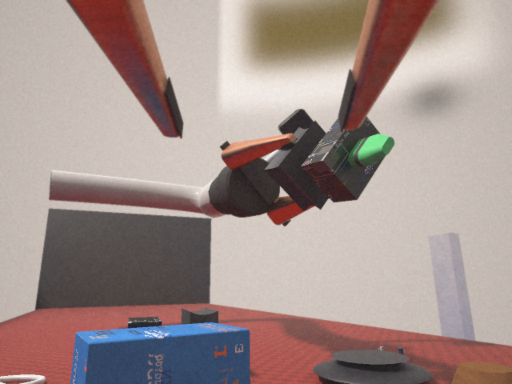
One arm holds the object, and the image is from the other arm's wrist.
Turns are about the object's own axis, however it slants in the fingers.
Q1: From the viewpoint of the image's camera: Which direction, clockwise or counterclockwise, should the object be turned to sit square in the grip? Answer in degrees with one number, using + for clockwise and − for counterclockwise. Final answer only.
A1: +6.8
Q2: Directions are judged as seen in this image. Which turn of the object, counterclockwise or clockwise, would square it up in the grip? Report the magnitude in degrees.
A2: Clockwise, 6.8°
